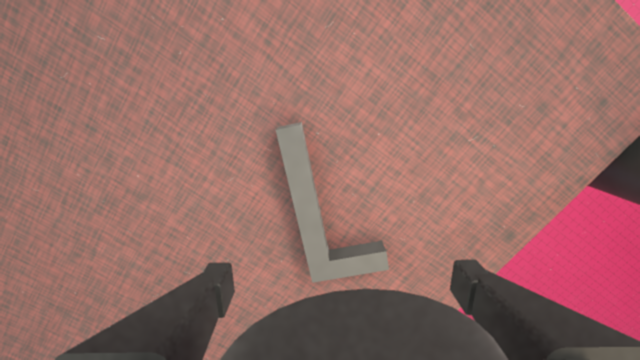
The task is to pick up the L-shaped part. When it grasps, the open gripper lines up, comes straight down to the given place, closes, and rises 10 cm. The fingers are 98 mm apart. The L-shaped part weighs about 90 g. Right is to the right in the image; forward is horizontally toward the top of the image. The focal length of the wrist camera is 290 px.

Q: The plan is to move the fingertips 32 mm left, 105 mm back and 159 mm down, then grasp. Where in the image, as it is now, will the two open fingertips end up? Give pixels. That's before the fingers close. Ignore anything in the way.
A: (253, 268) and (343, 267)

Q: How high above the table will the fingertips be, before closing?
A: 2 mm

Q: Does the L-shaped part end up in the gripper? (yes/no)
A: no
